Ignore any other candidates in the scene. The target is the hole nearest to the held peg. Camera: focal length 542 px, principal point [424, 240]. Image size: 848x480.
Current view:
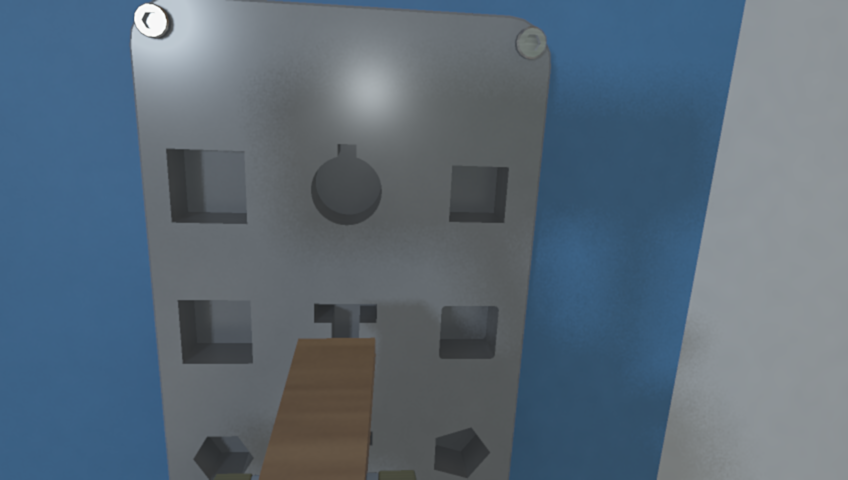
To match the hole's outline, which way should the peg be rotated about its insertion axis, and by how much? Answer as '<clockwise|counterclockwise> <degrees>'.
clockwise 3
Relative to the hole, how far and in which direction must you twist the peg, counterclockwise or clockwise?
Twist it 3° clockwise.
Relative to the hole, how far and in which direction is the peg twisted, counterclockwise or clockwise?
It's twisted 3° counterclockwise.
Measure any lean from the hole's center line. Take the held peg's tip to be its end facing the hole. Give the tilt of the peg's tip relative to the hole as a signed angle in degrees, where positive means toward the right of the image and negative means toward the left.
+2°
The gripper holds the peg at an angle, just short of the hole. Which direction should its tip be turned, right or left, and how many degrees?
Left, 2 degrees
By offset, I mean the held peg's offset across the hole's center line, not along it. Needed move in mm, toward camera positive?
-5.5 mm
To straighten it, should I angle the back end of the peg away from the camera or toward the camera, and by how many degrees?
Toward the camera, 12 degrees
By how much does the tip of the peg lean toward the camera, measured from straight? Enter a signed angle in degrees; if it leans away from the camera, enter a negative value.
12°
